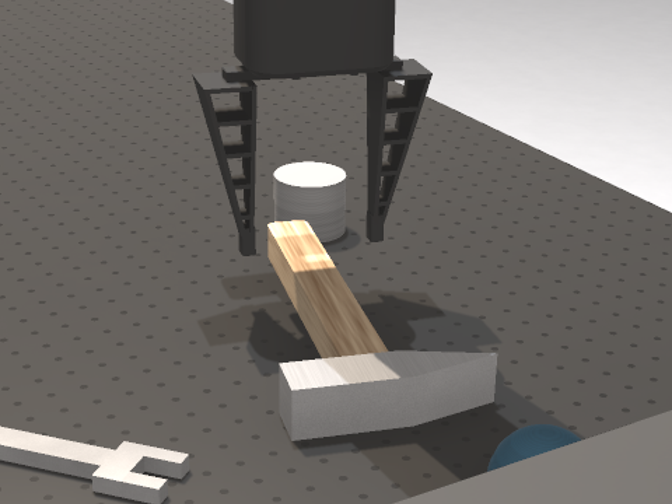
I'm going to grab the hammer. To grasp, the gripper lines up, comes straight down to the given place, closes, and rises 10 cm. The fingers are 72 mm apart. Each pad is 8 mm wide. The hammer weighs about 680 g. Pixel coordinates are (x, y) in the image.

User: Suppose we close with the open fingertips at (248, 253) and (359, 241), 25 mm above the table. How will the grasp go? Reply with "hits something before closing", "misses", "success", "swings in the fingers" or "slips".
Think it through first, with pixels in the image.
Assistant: Way in: clear.
Between the pads: nothing. They close 3 mm short of it.
Answer: misses
